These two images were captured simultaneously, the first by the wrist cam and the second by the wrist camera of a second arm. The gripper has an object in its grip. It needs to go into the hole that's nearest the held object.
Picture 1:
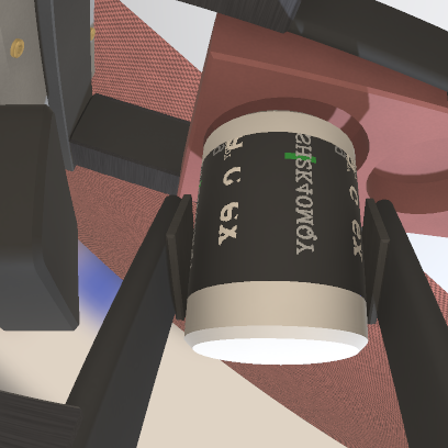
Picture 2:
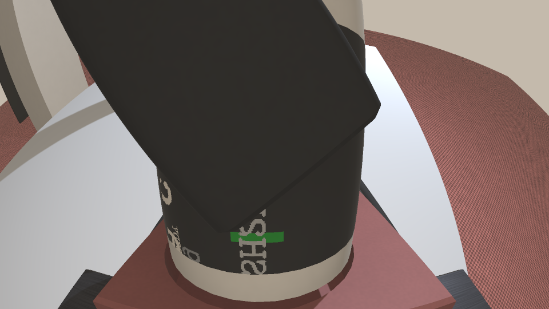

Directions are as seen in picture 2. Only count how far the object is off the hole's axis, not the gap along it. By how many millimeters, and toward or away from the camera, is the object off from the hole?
1.9 mm toward the camera.
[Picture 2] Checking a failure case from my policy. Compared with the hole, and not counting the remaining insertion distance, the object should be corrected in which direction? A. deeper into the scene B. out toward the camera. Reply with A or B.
A
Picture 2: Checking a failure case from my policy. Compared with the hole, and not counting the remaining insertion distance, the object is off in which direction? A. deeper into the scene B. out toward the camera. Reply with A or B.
B
